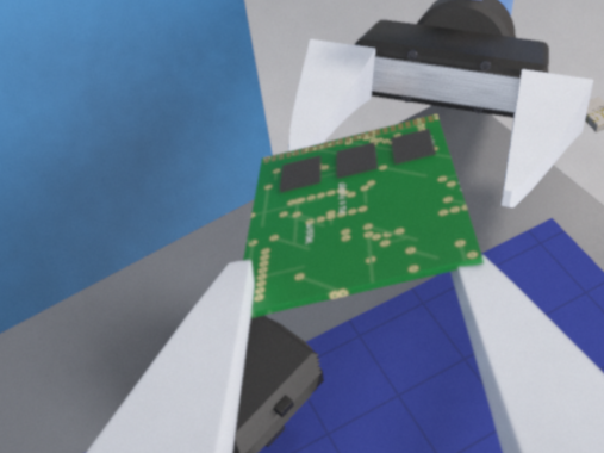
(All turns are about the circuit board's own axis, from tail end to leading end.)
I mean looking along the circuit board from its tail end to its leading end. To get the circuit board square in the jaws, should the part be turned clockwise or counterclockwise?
Clockwise
